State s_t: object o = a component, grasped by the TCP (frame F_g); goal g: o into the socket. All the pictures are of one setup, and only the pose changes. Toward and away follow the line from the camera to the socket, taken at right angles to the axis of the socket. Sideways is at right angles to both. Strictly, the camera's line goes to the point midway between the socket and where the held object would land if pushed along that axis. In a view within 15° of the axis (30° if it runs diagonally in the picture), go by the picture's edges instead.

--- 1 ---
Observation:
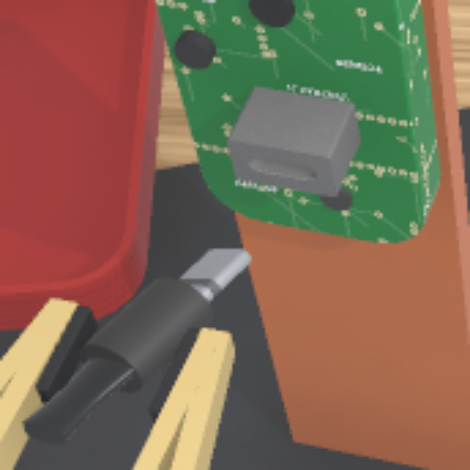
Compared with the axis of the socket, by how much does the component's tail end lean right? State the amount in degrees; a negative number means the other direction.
-19
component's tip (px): x=231, y=255
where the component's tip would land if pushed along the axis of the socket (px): x=274, y=163
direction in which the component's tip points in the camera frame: [0.54, -0.60, 0.59]

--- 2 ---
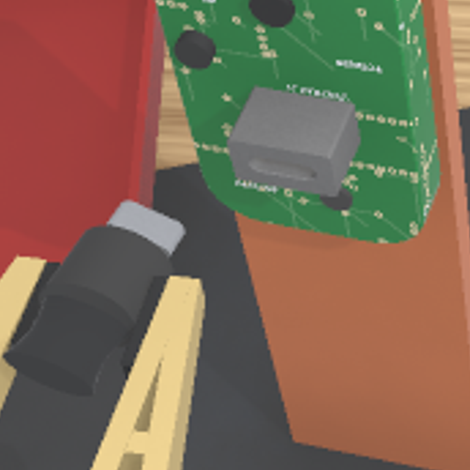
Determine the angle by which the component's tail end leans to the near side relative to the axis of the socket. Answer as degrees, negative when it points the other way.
+20
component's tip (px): x=153, y=217
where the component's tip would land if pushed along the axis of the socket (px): x=208, y=110
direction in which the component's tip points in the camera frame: [0.12, -0.50, 0.86]

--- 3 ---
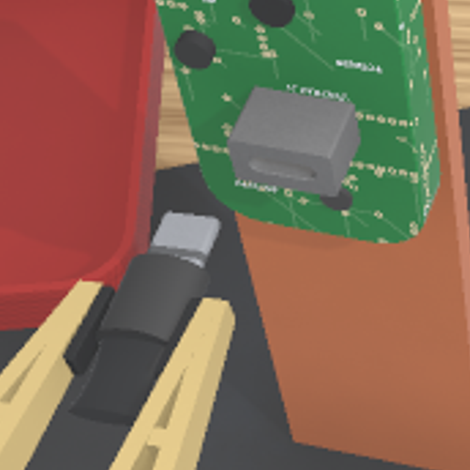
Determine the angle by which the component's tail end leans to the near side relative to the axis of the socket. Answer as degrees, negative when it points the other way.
0
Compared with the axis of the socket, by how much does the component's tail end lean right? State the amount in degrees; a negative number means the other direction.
+2
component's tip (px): x=193, y=219
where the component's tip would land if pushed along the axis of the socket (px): x=193, y=217
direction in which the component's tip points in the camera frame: [0.20, -0.76, 0.61]

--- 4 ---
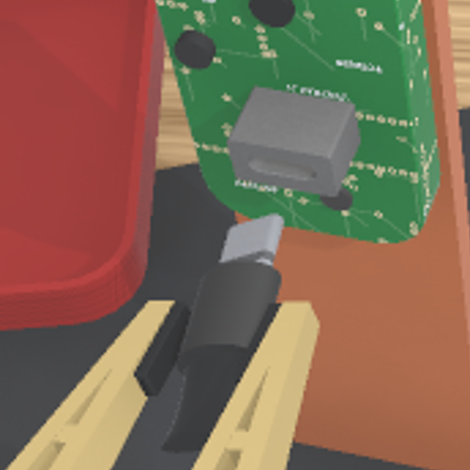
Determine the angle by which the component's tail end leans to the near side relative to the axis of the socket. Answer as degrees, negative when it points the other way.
+3
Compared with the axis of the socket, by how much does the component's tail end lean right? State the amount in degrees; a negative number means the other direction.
+7
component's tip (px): x=256, y=224
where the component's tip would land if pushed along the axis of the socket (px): x=282, y=169
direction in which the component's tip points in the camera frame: [0.09, -0.76, 0.64]

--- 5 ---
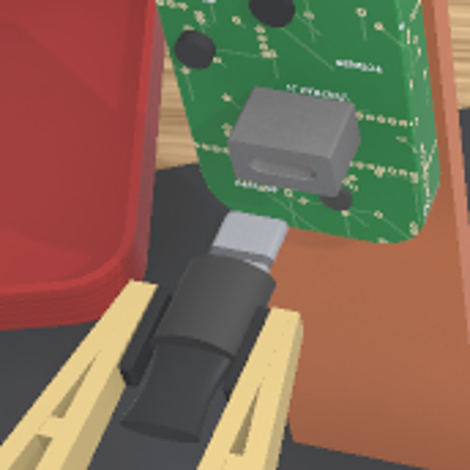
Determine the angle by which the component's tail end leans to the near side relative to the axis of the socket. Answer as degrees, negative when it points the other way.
0
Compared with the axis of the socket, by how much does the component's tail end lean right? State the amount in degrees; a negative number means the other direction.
0
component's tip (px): x=258, y=220
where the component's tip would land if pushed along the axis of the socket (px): x=282, y=168
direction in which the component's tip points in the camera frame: [0.23, -0.75, 0.62]

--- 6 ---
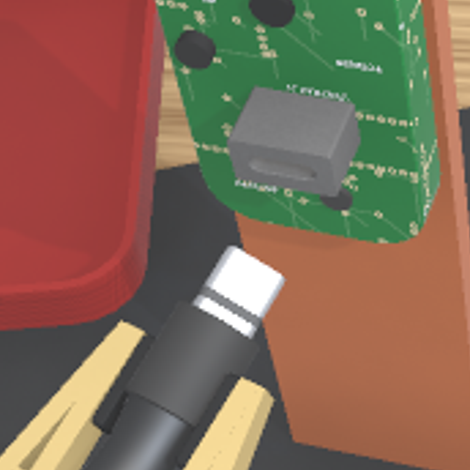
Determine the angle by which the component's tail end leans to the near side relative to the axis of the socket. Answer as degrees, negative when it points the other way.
-20
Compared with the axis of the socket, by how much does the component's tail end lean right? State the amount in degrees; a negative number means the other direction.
-6
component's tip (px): x=257, y=262
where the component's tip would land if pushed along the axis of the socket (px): x=301, y=166
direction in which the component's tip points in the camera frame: [0.45, -0.83, 0.34]
